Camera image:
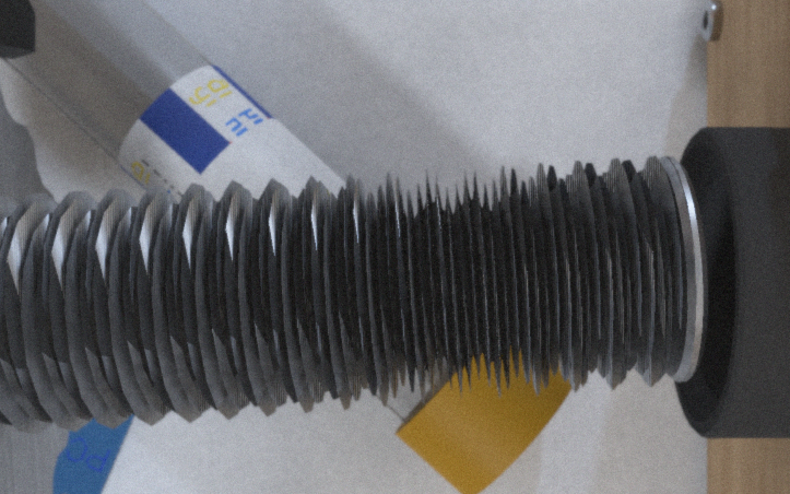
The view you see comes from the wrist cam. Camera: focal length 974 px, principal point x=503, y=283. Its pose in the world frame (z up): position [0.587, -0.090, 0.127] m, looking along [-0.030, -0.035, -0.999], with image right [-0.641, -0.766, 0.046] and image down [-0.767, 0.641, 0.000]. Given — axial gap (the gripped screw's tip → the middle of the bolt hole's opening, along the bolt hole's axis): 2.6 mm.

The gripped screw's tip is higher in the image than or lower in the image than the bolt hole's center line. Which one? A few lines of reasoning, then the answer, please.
Leading end at x=680, y=268, bolt hole at x=696, y=282
Gap along the axis ≈ 2.6 mm
Pushed straight in, it lands at x=710, y=268
Its miss has a component of 14.0 px up in the image
Scale that way ≈ 11.35 px/mm
Offset = 14.0 / 11.35 = 1.2 mm
Answer: Higher
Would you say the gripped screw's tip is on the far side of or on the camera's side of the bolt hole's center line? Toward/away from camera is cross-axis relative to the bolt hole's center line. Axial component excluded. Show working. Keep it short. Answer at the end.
Leading end at x=680, y=268, bolt hole at x=696, y=282
Gap along the axis ≈ 2.6 mm
Pushed straight in, it lands at x=710, y=268
Its miss has a component of 13.8 px towards the camera
Scale that way ≈ 2.84 px/mm
Offset = 13.8 / 2.84 = 4.9 mm
Answer: Camera's side
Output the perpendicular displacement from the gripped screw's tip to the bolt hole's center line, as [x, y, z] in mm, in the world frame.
[-0.9, 0.8, -4.9]
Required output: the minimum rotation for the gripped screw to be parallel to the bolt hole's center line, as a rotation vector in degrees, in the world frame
[0, 0, -4]
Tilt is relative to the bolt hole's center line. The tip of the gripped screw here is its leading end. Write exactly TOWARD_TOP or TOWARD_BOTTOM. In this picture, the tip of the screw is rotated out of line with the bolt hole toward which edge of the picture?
TOWARD_TOP
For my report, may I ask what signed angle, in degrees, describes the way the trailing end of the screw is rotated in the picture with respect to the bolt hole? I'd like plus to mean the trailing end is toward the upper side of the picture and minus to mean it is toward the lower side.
-4°
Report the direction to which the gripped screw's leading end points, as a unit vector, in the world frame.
[-0.59, -0.81, 0.00]
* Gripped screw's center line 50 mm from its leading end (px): x=85, y=309
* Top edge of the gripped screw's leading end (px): x=673, y=162
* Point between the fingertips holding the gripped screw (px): x=24, y=324
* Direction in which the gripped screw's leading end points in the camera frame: [1.00, -0.07, 0.05]
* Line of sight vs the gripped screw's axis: 77°
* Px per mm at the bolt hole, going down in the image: 11.0
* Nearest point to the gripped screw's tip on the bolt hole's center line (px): x=668, y=282
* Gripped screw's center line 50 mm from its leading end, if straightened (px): x=84, y=268
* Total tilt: 4°
